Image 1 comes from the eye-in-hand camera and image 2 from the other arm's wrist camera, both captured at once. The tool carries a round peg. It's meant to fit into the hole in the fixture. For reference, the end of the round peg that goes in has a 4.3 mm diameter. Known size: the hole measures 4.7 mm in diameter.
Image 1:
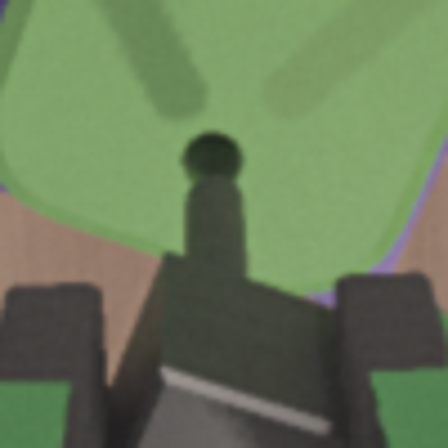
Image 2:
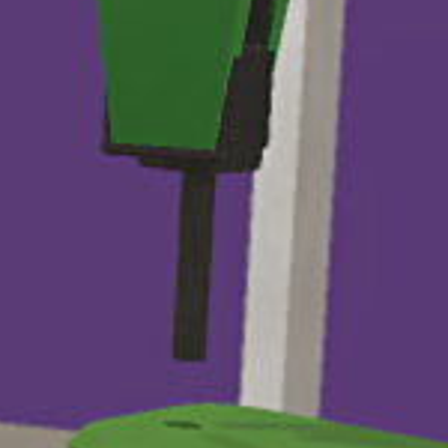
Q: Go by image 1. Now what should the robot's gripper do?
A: It's lined up and straight, so slide it straight in.
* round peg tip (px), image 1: (214, 202)
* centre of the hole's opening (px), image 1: (212, 161)
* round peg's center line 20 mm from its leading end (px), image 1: (217, 326)
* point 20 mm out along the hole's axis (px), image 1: (215, 270)
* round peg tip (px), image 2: (188, 358)
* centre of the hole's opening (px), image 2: (185, 424)
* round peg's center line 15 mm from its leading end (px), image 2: (195, 237)
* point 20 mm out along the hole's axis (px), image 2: (194, 263)
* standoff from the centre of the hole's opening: 8.2 mm
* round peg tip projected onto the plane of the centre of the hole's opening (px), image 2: (184, 424)
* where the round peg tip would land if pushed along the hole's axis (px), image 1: (213, 161)
